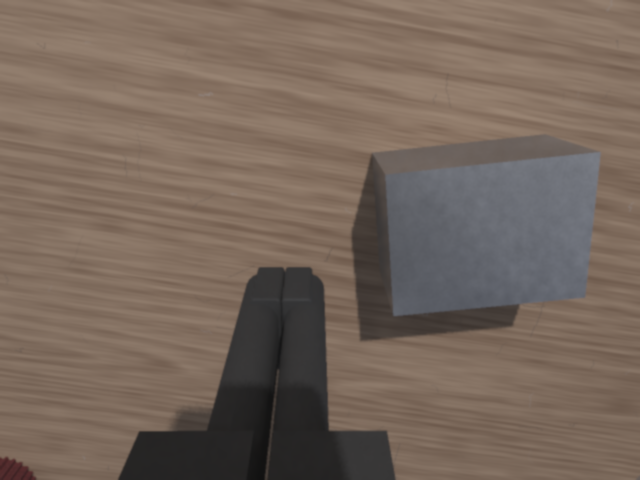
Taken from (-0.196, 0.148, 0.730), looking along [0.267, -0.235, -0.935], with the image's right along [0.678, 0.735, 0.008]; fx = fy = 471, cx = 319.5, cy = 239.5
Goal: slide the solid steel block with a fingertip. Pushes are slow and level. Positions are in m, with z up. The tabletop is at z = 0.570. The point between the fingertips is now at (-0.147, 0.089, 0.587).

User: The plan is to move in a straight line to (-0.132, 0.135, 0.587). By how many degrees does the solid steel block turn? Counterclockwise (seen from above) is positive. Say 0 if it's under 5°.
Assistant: 0

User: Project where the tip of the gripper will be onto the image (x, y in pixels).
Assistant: (419, 243)

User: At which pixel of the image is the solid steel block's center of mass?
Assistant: (472, 221)

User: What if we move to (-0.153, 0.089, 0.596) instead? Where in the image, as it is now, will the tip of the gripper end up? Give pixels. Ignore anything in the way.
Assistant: (270, 300)

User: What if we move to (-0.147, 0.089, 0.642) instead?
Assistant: (271, 412)

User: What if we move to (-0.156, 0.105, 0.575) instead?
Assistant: (302, 237)
